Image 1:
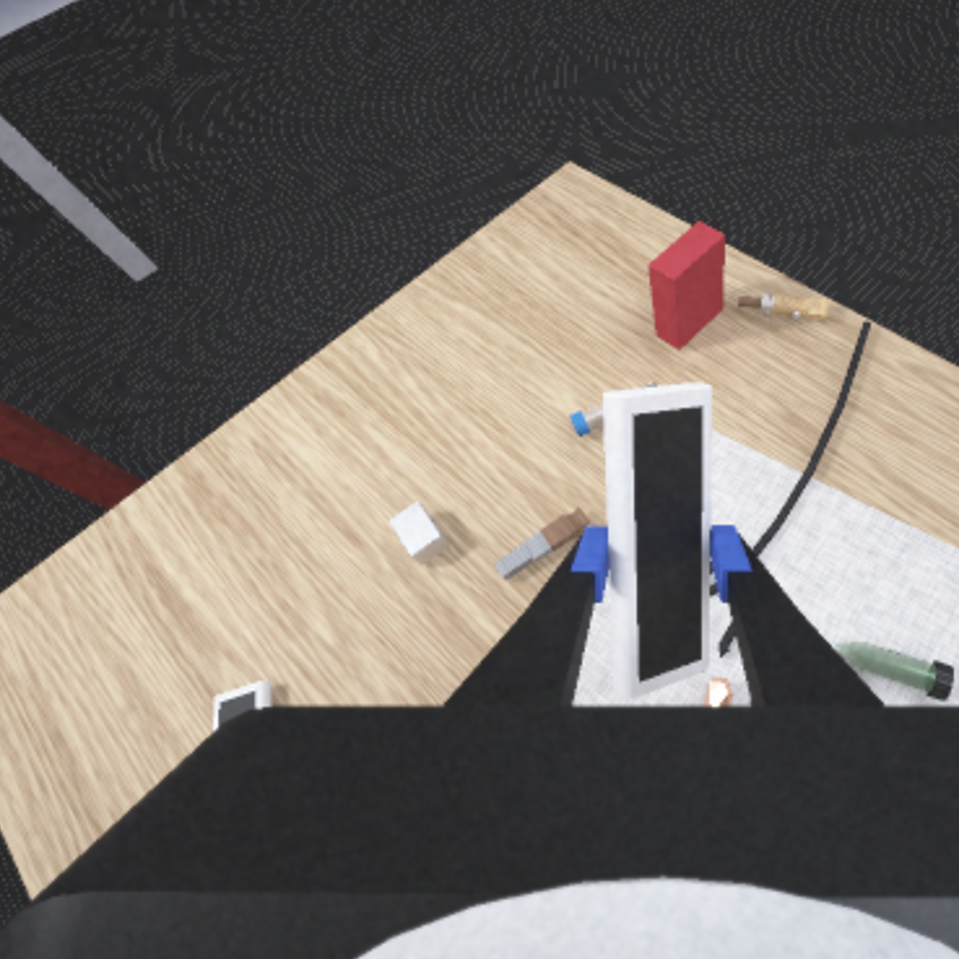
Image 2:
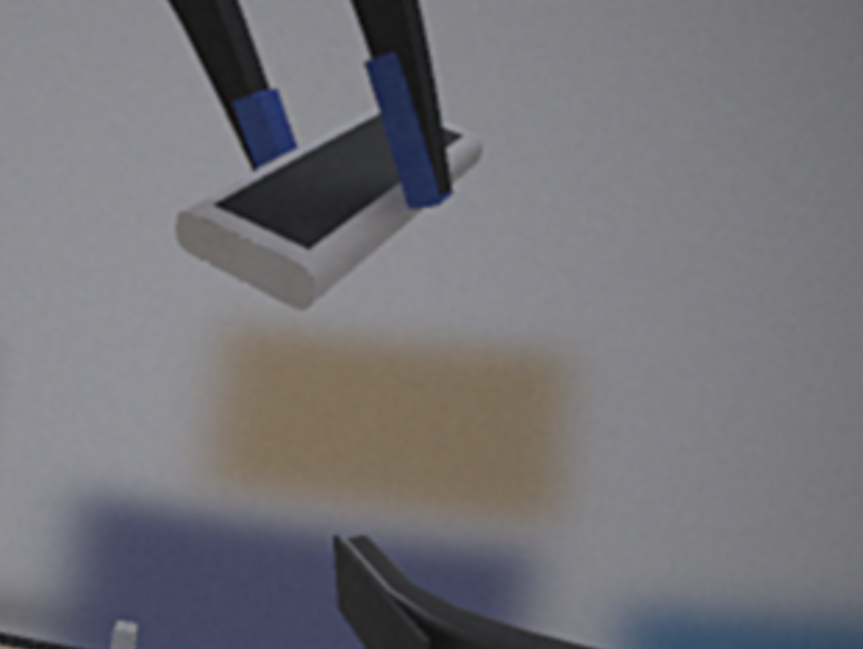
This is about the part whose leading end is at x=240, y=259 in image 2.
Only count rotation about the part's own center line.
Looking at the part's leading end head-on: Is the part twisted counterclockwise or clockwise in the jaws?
Clockwise

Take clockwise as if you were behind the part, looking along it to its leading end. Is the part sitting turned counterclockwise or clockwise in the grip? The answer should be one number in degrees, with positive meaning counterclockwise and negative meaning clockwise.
31

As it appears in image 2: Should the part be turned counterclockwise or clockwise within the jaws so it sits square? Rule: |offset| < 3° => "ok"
Counterclockwise

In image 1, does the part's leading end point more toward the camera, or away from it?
Away

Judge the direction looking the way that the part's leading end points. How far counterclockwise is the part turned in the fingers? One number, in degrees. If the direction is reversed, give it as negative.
31
